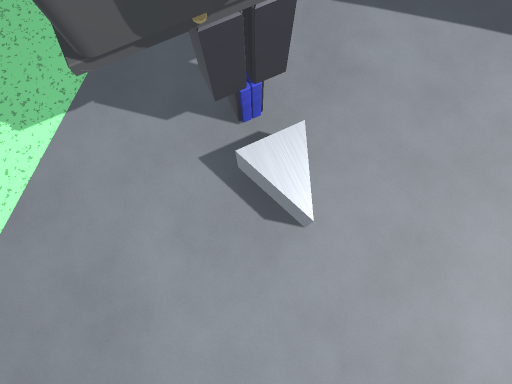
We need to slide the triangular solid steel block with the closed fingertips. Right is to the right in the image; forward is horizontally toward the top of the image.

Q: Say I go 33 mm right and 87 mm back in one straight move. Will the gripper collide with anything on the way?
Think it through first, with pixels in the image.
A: Path of the gripper's tip: (245, 104) to (304, 252)
Height above the table: 4 mm to 4 mm
After 22 mm, a finger hits the triangular solid steel block at (273, 149).
Answer: Yes
